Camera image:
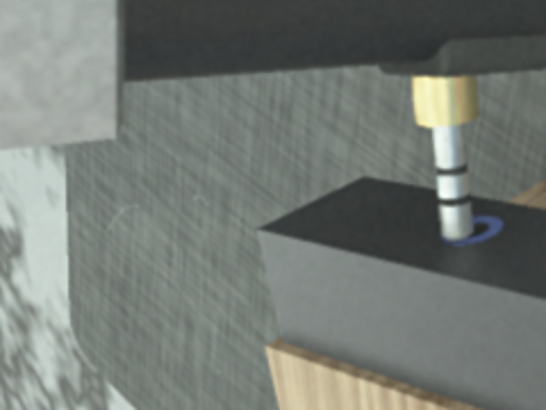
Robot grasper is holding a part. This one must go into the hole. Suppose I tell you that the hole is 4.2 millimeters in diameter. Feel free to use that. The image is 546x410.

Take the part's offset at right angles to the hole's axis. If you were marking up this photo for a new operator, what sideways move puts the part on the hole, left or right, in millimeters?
Right, 1.7 mm

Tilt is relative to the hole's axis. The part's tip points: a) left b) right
a

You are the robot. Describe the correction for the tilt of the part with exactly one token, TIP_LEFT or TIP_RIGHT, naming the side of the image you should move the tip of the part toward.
TIP_RIGHT

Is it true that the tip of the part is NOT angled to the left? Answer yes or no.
no

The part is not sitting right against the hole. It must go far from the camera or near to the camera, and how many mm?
Far from the camera, by 1.6 mm.
